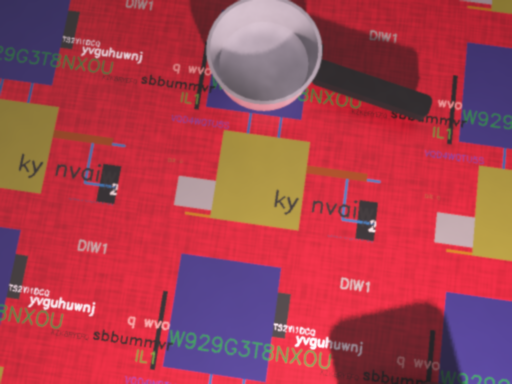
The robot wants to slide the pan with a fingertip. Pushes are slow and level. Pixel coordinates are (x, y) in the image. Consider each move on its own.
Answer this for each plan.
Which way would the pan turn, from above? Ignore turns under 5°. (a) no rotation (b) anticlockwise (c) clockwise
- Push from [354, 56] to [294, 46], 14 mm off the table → b
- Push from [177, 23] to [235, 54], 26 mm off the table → b
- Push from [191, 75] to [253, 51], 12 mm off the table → c
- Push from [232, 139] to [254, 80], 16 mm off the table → c
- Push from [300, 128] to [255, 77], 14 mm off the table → c
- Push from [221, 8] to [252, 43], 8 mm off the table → a
